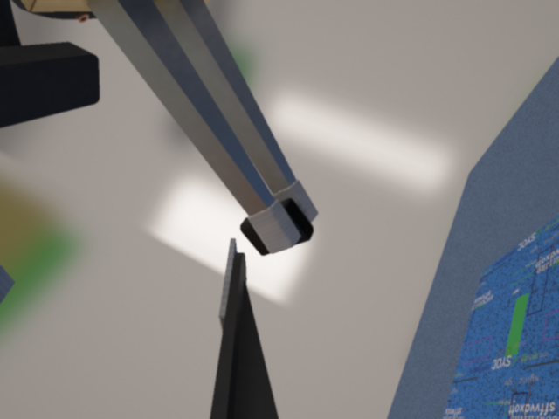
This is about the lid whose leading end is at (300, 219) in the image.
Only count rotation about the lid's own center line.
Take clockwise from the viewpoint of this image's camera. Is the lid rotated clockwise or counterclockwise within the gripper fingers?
counterclockwise
